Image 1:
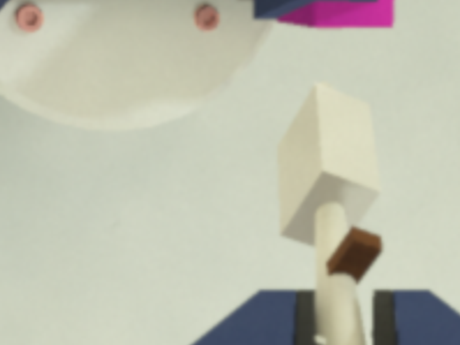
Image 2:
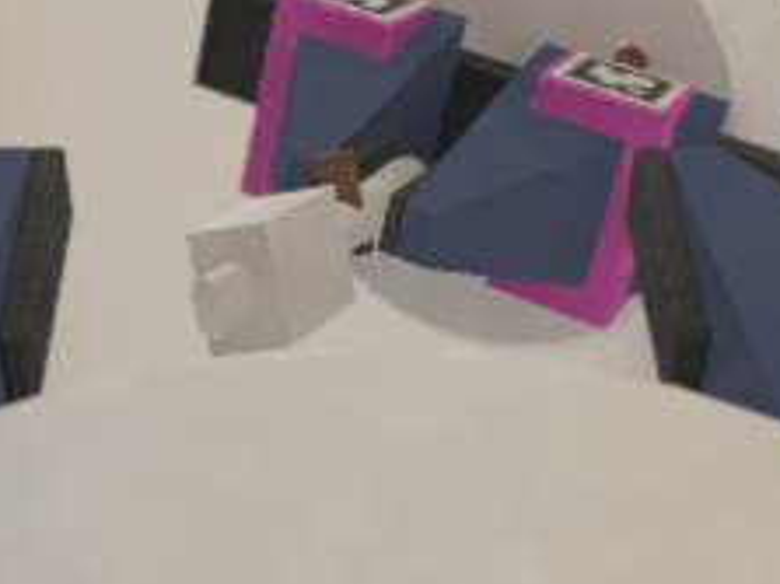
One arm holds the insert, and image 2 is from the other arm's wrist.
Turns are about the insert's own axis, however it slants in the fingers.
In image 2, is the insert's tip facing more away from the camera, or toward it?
Toward
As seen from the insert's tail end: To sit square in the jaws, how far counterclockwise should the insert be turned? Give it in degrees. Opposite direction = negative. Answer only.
28
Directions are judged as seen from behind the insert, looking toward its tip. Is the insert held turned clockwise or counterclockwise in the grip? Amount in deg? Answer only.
Clockwise, 28°
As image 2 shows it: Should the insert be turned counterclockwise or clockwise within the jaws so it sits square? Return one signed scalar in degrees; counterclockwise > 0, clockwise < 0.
-28
